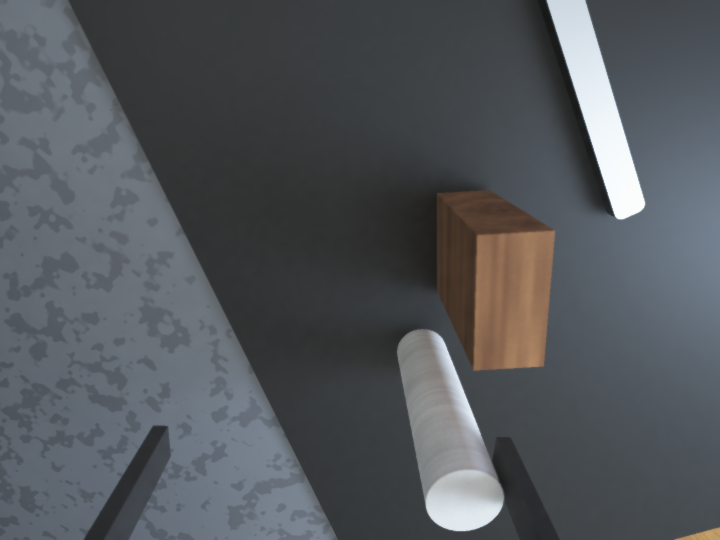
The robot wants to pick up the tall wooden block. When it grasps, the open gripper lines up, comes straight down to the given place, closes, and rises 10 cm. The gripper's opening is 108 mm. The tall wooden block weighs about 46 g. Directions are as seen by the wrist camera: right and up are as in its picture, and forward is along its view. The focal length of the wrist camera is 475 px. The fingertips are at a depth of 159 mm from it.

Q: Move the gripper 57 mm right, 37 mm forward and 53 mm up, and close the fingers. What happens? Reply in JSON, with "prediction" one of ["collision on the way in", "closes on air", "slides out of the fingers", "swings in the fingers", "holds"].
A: {"prediction": "holds"}

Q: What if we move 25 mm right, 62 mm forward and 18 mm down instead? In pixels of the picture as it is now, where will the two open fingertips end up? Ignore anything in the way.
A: (279, 431) and (510, 439)

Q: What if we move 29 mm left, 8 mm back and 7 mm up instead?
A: (68, 425) and (410, 436)
